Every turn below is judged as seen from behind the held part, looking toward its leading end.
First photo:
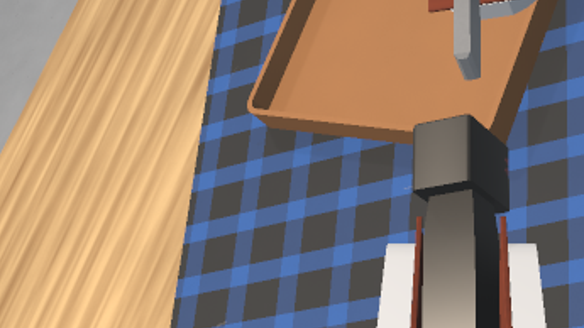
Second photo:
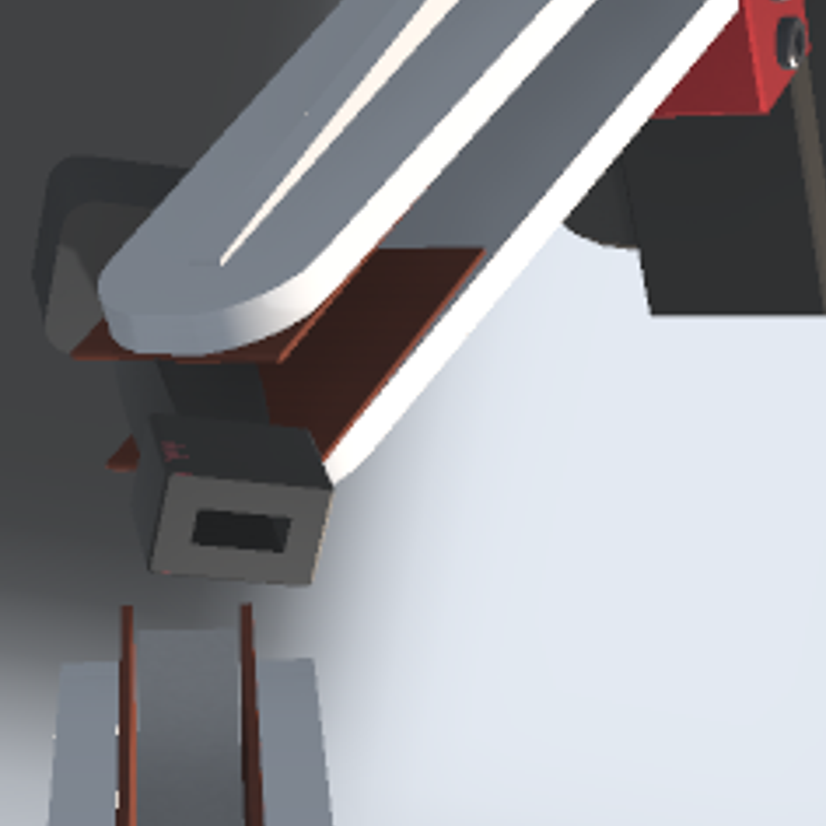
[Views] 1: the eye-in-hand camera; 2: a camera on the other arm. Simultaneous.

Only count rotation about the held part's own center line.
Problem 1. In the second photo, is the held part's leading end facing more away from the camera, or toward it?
toward
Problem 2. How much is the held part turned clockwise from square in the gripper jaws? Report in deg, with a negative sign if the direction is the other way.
-25.9
